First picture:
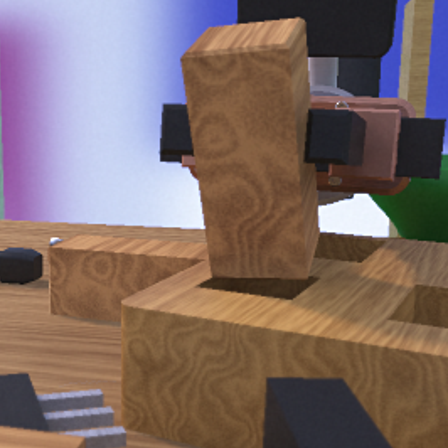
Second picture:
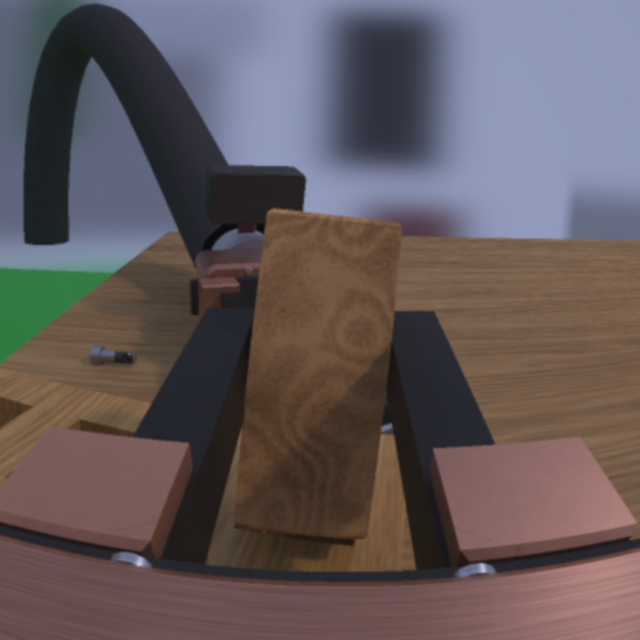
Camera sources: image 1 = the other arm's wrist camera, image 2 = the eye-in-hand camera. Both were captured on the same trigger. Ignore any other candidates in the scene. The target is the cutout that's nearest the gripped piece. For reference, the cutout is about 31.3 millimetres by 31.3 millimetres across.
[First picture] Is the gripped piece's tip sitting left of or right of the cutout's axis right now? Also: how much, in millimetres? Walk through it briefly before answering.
Bottom at x=267, y=257, cutout at x=259, y=282
Gap along the axis ≈ 5.6 mm
Pushed straight in, it lands at x=266, y=274
Its miss has a component of 7.1 px right
Scale that way ≈ 3.11 px/mm
Offset = 7.1 / 3.11 = 2.3 mm
Answer: 2.3 mm right
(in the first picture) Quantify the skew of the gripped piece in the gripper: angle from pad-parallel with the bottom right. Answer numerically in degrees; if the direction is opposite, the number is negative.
6
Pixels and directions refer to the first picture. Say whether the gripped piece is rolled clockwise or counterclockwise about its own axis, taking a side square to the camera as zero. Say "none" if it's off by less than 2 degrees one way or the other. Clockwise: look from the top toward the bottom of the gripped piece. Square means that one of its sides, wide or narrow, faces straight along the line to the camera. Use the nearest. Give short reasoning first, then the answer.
Across its bottom, its midline runs from x=226, y=257 to x=310, y=257
Square to the camera, that would run from x=225, y=261 to x=310, y=253
So it's rolled about 13° clockwise
Answer: clockwise
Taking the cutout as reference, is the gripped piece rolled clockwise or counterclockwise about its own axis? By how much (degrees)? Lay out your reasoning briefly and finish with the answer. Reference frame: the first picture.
Across its bottom, its midline runs from x=226, y=257 to x=310, y=257
Matched to the cutout, that would run from x=227, y=254 to x=309, y=261
So it's rolled about 9° counterclockwise
Answer: 9 degrees counterclockwise
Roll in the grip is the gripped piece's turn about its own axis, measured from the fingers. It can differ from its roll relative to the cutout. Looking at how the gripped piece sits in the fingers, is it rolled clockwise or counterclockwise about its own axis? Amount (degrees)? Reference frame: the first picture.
1 degree counterclockwise
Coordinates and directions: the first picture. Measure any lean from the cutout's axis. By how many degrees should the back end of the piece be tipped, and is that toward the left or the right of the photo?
7°, toward the right.
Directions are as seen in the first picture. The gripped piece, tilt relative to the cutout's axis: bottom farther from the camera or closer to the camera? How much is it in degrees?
17 degrees farther
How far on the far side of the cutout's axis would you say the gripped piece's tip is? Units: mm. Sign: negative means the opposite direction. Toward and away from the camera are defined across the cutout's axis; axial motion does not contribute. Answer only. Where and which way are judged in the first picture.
11.4
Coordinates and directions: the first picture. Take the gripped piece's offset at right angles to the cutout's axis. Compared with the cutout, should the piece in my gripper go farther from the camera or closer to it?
It should go closer to the camera.
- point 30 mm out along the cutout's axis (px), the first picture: x=262, y=188
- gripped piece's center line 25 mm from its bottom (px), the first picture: x=260, y=189
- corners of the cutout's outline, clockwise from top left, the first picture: x=194, y=286, x=231, y=266, x=321, y=277, x=291, y=300
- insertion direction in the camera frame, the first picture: [0.00, 0.98, 0.21]
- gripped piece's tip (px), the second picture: x=301, y=513
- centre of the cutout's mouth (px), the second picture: x=304, y=503
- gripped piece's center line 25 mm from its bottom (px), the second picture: x=312, y=421
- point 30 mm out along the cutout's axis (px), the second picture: x=306, y=411
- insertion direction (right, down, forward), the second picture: [-0.04, 0.99, 0.13]
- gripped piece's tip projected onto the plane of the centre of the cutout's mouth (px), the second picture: x=301, y=529
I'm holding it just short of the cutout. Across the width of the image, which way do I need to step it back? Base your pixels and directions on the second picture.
To the right.
